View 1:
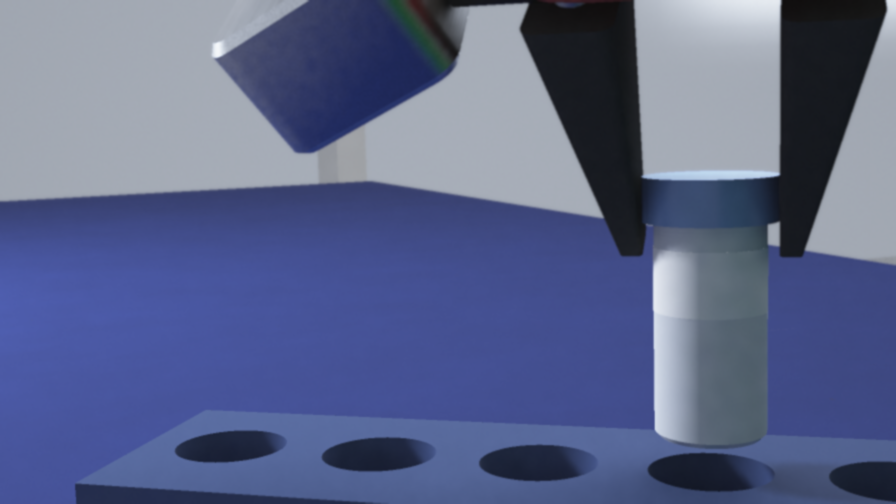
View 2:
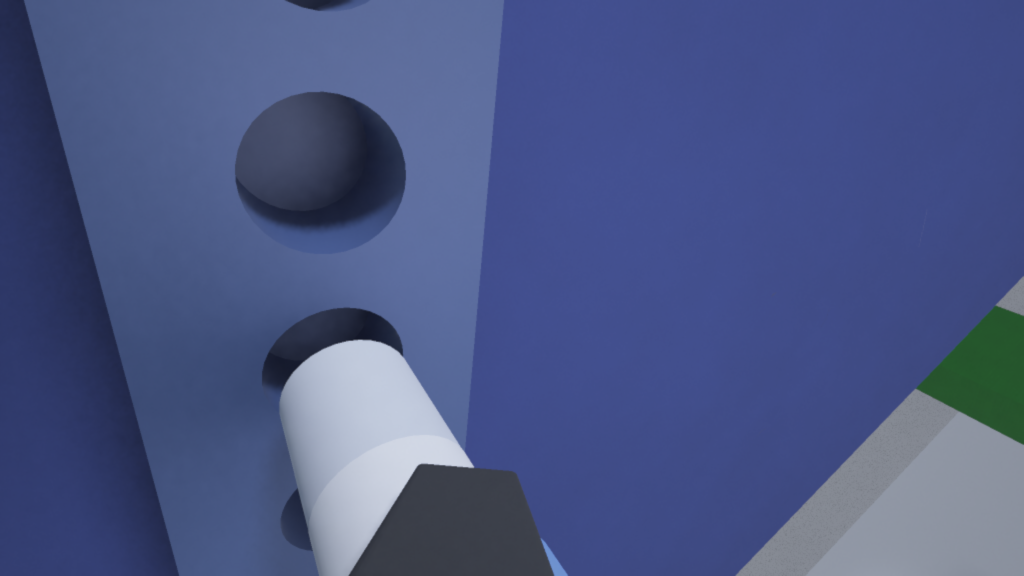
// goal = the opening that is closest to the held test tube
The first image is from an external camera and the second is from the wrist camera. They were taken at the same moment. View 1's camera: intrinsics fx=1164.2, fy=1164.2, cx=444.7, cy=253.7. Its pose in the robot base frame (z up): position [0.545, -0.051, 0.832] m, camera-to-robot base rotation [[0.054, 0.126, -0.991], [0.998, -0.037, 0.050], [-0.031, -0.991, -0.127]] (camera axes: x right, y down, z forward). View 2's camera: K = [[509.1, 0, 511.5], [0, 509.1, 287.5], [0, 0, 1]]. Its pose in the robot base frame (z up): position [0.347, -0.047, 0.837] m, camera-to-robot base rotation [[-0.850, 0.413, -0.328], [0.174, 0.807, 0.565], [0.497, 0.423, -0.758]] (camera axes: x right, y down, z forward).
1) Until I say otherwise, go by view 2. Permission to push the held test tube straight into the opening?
Yes. It's lined up and straight, so slide it straight in.
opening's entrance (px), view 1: [710, 471]
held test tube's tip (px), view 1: [710, 434]
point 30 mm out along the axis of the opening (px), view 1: [710, 303]
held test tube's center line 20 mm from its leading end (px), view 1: [710, 322]
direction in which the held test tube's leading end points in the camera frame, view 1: [0.03, 0.99, 0.13]
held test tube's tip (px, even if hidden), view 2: [347, 392]
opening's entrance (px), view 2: [337, 368]
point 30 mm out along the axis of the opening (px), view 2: [398, 509]
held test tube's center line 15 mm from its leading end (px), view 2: [377, 460]
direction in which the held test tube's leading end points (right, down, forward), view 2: [-0.50, -0.42, 0.76]
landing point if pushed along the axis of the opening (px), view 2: [337, 368]
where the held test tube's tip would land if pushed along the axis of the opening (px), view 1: [710, 471]
